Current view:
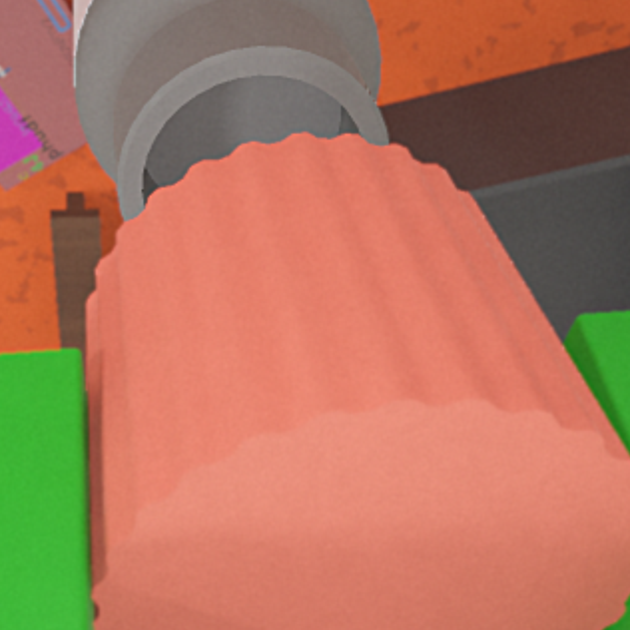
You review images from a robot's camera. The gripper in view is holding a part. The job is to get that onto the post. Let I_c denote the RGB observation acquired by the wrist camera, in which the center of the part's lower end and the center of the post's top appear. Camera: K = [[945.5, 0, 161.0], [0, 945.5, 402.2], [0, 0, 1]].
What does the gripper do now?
It's lined up and straight, so slide it straight on.
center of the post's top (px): (254, 184)
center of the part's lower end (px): (291, 323)
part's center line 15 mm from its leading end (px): (329, 460)
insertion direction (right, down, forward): [-0.07, -0.67, 0.74]
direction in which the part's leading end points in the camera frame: [-0.07, -0.67, 0.74]
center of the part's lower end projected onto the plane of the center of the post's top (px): (254, 186)
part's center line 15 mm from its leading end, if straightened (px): (328, 460)
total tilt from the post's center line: 0°
